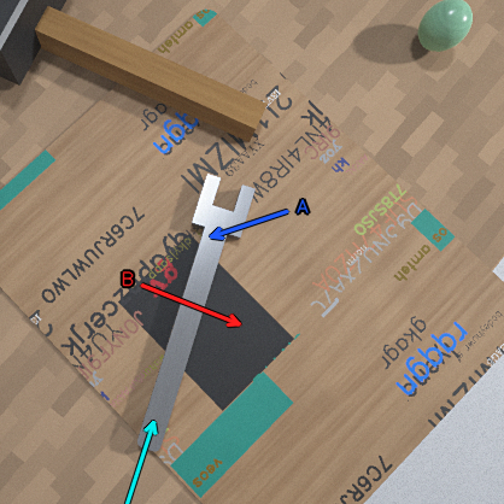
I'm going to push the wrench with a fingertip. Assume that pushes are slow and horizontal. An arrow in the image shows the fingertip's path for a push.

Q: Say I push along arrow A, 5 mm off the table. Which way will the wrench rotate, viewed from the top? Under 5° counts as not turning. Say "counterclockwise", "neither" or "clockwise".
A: counterclockwise

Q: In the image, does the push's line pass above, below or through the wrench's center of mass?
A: Above it

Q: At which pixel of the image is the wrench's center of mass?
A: [194, 298]

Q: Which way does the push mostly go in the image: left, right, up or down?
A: left
